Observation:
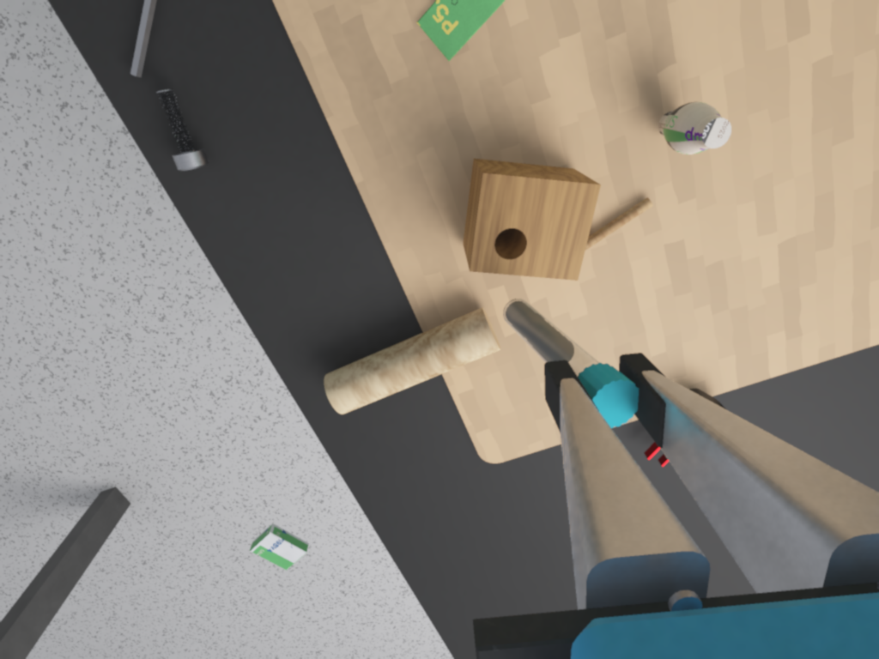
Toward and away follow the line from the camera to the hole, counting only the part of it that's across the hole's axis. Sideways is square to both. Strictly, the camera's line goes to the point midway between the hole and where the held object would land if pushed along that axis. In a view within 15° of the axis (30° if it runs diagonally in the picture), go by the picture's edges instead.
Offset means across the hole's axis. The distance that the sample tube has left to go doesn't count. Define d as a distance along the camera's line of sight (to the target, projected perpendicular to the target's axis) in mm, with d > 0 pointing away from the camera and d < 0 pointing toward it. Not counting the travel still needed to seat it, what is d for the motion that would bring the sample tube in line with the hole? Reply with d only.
-32.4
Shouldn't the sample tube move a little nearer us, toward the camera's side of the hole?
Yes
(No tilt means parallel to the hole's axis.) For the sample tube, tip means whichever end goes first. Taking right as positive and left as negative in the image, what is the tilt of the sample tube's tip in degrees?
-11.3°
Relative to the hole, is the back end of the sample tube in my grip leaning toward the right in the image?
Yes
